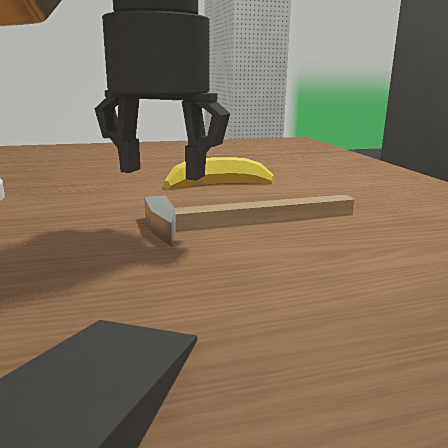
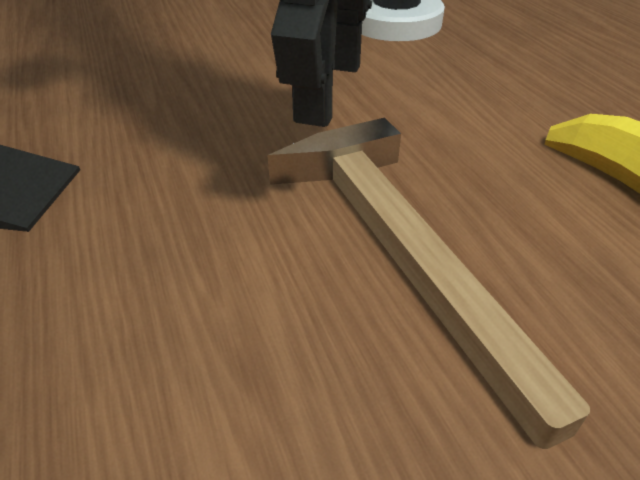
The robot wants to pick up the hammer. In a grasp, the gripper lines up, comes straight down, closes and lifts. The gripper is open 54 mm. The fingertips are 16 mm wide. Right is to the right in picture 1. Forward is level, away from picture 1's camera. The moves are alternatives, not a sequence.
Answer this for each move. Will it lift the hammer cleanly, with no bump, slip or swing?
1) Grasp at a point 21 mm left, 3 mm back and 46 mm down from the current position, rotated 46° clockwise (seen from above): No.
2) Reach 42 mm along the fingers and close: Yes.
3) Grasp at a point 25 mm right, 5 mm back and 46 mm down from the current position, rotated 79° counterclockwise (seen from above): No.
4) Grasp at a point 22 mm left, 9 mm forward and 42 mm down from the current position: No.
